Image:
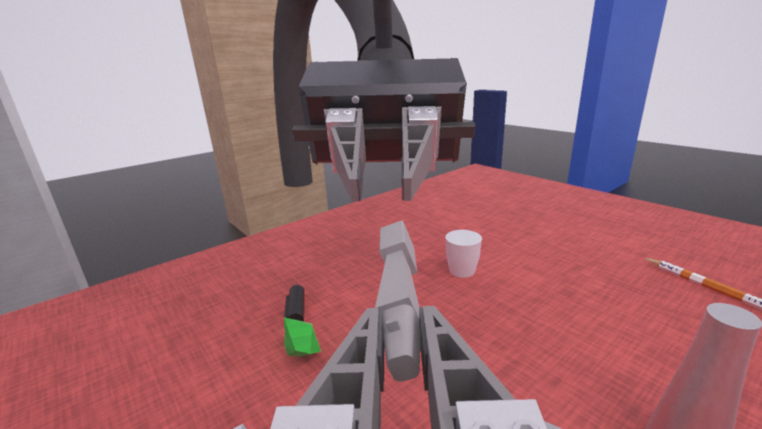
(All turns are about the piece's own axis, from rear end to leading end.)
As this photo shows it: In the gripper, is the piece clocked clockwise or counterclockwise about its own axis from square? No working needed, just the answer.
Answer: counterclockwise
